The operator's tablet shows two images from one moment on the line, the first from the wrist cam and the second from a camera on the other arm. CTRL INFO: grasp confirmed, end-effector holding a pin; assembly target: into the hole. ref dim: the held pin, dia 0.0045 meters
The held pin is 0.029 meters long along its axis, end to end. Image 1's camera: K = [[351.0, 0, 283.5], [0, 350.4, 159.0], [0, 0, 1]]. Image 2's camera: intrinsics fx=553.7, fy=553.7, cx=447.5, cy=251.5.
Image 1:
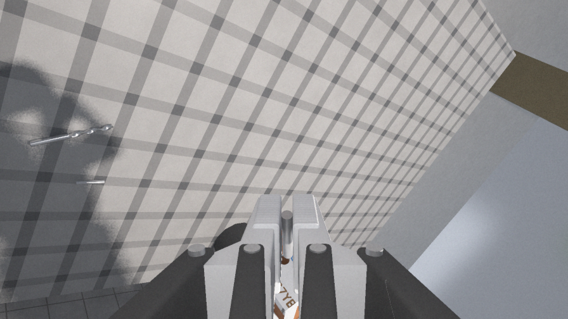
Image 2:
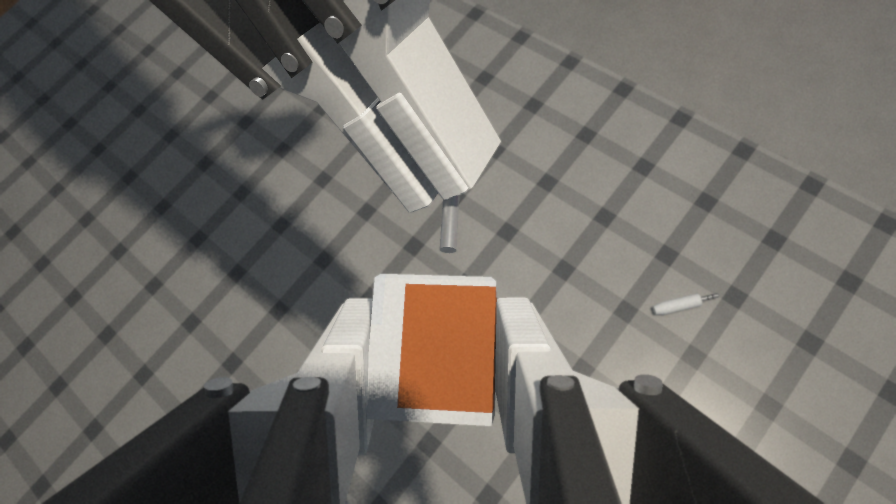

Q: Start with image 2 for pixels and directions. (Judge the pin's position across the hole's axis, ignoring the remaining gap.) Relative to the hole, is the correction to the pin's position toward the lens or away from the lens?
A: Away from the lens

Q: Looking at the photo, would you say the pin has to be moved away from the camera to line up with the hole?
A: Yes

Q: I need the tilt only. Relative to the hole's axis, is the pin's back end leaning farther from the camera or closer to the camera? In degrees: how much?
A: 8° farther

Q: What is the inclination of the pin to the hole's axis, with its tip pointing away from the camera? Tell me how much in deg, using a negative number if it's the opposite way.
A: -8

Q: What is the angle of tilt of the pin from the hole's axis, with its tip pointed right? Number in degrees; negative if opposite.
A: -1

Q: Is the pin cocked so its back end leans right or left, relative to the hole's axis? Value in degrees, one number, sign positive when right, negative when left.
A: 1
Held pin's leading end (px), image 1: [287, 254]
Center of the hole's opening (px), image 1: [284, 259]
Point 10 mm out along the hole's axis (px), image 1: [285, 250]
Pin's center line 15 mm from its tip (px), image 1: [287, 235]
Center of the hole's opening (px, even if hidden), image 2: [448, 289]
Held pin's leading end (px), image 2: [448, 250]
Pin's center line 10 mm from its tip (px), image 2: [450, 215]
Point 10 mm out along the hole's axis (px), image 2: [450, 252]
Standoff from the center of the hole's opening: 10.1 mm
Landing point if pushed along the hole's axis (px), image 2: [446, 288]
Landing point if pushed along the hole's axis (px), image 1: [286, 263]

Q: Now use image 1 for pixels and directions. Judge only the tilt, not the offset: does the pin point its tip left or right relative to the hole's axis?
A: Right

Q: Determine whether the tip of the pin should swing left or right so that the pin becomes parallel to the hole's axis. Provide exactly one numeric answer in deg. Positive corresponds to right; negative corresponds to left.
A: -6
